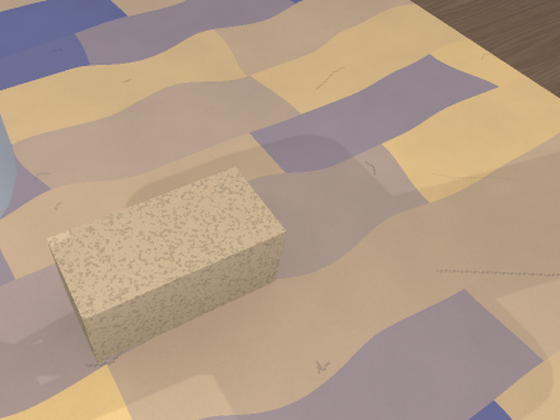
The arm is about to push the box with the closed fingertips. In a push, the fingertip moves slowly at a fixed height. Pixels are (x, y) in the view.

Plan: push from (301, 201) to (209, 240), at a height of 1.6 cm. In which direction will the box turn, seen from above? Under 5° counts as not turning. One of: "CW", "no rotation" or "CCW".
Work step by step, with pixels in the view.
In the view, it goes mostly left.
The center of mass is at (169, 261). Projected to the push's height, it's at (168, 257).
The push's line passes through the center of mass.
Pushing left, through the center of mass, slides it with almost no turn.
Answer: no rotation
